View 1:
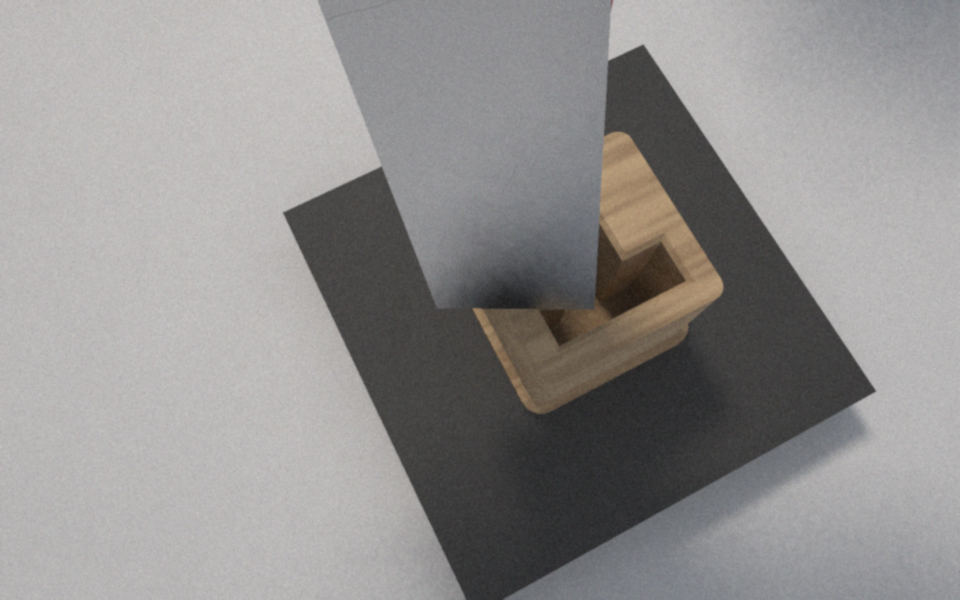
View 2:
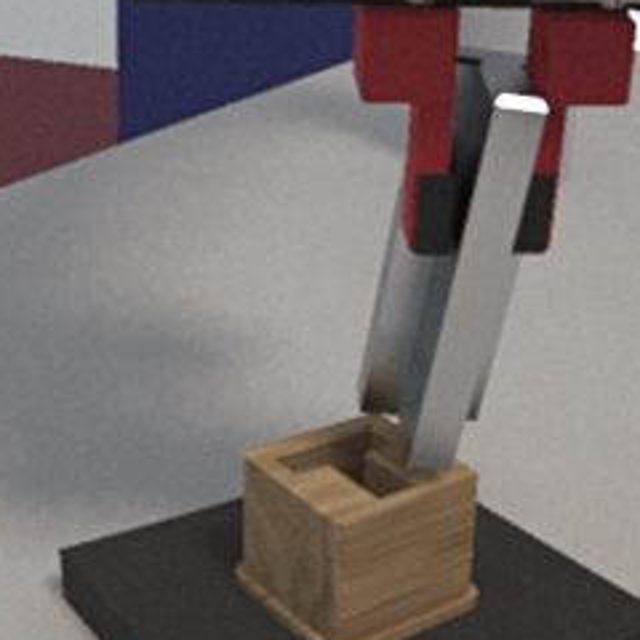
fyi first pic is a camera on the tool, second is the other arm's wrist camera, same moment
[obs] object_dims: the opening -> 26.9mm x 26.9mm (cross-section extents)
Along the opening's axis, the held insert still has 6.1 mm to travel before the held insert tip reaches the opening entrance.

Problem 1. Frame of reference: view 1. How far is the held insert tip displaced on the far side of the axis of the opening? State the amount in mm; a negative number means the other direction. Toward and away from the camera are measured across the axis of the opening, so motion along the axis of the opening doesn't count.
-4.7
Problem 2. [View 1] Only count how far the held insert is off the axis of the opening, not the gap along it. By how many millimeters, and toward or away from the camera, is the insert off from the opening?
4.7 mm toward the camera.
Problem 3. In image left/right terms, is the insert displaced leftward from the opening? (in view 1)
Yes
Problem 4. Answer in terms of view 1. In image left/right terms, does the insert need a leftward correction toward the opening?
No
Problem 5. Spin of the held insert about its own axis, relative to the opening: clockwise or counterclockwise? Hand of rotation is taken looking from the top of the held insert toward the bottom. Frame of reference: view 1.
clockwise
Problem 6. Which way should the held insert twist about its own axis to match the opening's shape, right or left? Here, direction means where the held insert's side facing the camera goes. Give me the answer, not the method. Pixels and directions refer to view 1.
right
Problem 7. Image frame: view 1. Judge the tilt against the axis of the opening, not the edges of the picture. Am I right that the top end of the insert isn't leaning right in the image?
Yes
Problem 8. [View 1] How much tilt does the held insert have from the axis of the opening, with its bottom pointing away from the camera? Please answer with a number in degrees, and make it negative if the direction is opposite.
-9.4
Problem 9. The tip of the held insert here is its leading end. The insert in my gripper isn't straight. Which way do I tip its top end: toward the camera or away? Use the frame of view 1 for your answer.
Toward the camera.
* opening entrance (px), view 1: [587, 250]
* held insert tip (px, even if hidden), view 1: [518, 245]
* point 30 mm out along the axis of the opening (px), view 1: [615, 181]
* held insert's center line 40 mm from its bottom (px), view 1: [496, 83]
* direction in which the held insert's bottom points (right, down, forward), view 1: [0.12, 0.45, 0.88]
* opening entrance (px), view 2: [359, 464]
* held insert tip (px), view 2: [420, 434]
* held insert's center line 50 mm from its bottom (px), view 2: [469, 235]
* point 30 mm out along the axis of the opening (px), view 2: [364, 337]
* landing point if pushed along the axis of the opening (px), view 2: [418, 458]
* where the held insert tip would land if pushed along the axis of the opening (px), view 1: [516, 256]
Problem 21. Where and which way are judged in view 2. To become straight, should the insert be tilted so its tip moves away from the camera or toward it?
It should be tilted so its tip moves toward the camera.
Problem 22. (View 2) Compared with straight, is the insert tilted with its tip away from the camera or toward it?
It's tilted with its tip away from the camera.
